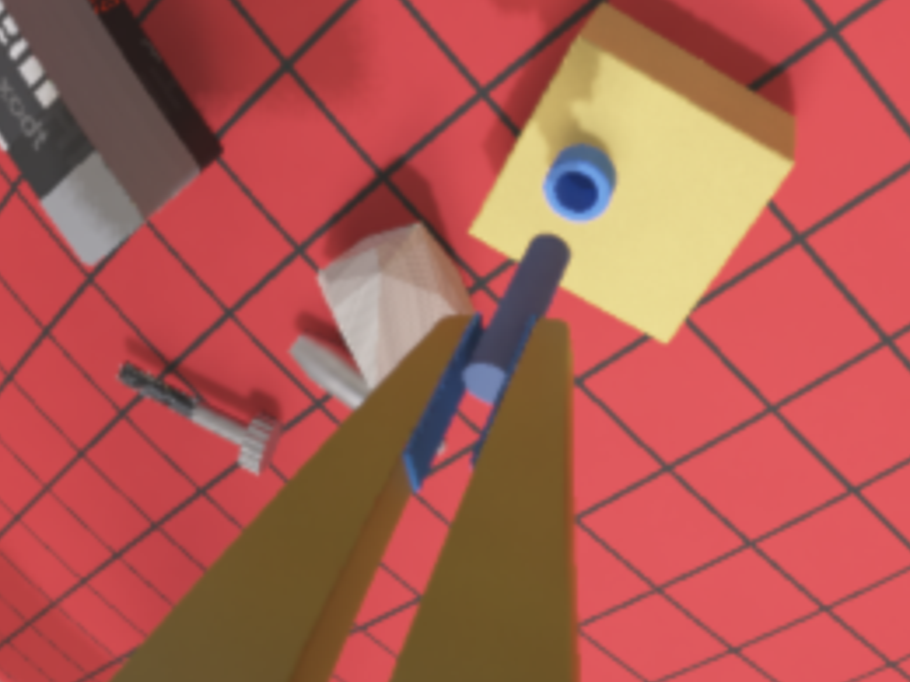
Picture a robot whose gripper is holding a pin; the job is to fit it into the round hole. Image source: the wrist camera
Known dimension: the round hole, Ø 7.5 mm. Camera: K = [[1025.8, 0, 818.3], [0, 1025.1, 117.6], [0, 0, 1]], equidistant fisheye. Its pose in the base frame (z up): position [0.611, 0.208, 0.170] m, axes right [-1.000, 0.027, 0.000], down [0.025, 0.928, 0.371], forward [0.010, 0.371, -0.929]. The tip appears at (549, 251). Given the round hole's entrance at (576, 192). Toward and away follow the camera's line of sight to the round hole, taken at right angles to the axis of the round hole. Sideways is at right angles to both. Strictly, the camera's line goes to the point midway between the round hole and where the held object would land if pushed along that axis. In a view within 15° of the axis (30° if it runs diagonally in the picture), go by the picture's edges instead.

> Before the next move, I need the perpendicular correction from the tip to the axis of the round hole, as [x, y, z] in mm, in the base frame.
[-1.0, -2.2, 0.0]

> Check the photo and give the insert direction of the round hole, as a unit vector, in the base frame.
[0.00, 0.00, -1.00]

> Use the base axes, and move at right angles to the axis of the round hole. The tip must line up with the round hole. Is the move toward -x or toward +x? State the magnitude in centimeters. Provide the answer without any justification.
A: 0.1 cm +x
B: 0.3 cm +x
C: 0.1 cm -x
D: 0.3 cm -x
C

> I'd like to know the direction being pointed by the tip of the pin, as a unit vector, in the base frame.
[-0.06, -0.09, -0.99]

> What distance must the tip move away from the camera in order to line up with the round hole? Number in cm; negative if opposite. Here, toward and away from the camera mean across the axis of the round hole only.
-0.2

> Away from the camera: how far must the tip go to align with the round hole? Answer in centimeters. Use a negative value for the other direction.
-0.2

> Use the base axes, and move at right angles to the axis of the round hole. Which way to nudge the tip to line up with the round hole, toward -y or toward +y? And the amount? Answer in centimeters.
-y, 0.2 cm

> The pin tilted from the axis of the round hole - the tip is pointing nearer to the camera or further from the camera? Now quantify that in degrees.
Nearer, 6 degrees

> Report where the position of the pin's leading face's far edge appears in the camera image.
(542, 267)

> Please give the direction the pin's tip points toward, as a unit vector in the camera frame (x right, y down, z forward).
[0.05, -0.46, 0.89]

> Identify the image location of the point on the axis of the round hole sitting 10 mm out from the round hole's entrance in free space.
(562, 221)

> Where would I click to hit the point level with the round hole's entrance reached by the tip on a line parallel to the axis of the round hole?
(572, 204)

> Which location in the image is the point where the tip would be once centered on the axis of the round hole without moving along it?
(554, 238)

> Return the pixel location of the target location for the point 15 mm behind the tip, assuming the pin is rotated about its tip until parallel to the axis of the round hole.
(524, 305)

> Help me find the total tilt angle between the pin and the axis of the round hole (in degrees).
6 degrees
